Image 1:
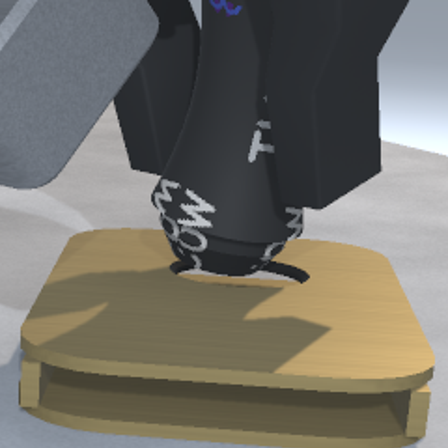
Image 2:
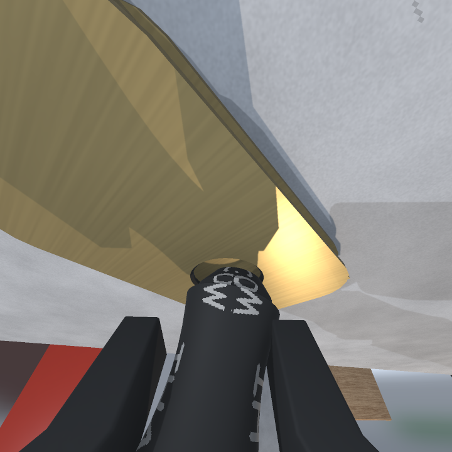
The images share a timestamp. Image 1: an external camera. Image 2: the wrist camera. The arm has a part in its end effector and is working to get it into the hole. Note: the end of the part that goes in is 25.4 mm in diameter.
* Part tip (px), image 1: x=215, y=257
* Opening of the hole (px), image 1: x=239, y=271
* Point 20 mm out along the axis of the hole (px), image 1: x=247, y=171
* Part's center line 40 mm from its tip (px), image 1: x=264, y=60
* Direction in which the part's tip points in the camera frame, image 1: [-0.18, 0.86, 0.47]
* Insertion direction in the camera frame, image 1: [-0.04, 0.94, 0.34]
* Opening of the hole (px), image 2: x=226, y=279
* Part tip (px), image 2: x=237, y=281
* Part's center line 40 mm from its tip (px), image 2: x=201, y=445
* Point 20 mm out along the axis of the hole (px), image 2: x=225, y=338
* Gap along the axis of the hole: 2.3 mm
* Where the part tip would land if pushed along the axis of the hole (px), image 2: x=237, y=275
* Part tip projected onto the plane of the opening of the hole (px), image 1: x=214, y=269
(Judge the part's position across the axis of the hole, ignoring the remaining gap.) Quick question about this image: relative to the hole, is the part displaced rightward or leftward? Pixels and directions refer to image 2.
It's displaced rightward.
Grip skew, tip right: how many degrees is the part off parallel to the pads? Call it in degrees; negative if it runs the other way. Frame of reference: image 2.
12
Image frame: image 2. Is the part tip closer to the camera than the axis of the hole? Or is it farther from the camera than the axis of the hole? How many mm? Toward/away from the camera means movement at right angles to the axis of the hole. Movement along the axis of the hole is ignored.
Closer, 3.1 mm
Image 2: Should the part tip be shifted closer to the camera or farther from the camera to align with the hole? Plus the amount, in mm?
Farther, 3.1 mm
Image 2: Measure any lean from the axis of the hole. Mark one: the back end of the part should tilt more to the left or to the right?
right
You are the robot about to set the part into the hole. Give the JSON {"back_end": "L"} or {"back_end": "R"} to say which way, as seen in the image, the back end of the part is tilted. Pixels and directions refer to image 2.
{"back_end": "L"}
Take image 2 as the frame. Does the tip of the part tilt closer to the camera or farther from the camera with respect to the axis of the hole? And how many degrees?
0°
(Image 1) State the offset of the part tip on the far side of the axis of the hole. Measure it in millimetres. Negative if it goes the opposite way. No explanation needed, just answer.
0.3
